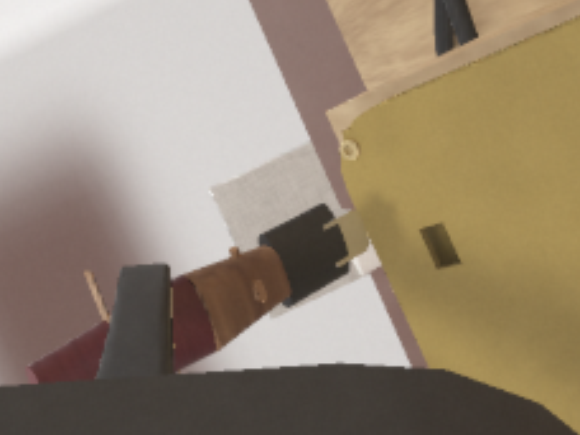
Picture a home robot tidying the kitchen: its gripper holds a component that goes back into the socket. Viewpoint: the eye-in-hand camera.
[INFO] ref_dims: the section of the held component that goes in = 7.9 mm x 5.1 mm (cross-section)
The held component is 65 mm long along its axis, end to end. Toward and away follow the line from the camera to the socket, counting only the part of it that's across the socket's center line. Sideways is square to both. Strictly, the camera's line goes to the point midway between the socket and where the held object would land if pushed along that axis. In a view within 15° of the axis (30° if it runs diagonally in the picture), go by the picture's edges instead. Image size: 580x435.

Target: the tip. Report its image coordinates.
[357, 226]
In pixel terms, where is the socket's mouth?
[440, 246]
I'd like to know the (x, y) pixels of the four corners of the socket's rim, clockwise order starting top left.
[418, 229], [442, 222], [461, 263], [437, 270]
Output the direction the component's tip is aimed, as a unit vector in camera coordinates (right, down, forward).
[0.83, -0.42, 0.37]
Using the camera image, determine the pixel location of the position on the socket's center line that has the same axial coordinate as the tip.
[410, 268]
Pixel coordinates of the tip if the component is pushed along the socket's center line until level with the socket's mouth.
[387, 205]
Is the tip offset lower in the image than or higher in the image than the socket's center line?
Higher
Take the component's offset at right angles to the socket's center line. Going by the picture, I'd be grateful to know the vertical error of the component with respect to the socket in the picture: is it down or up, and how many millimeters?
Up, 11 mm
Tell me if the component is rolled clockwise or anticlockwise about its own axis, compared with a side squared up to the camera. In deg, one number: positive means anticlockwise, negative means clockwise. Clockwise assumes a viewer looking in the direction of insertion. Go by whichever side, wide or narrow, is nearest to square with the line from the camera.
-20.2
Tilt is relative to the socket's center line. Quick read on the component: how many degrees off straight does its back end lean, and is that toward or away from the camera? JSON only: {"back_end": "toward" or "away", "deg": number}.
{"back_end": "away", "deg": 15.7}
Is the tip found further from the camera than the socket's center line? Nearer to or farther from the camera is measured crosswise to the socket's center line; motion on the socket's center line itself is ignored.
Yes
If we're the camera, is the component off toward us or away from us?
away from us
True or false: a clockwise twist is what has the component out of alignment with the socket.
True
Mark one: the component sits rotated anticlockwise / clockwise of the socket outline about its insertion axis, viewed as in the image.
clockwise
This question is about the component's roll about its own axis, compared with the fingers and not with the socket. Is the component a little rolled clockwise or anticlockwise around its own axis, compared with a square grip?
Anticlockwise
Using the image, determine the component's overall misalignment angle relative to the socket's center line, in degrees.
16.4
